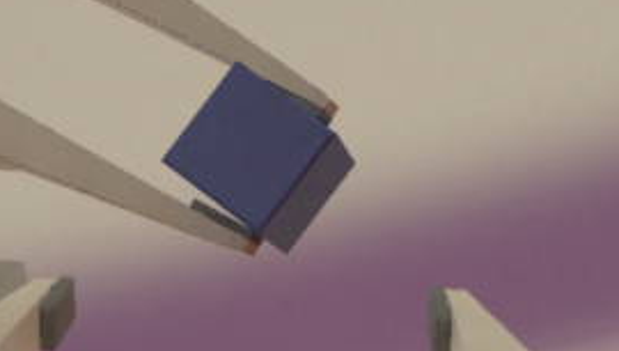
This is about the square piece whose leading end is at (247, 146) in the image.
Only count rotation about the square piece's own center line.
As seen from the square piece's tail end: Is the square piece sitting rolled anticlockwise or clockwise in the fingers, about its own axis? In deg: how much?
7° anticlockwise

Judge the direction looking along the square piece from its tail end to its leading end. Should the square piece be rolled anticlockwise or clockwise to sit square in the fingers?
clockwise

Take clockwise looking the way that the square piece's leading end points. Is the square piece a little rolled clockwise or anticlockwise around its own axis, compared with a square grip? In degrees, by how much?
7° anticlockwise
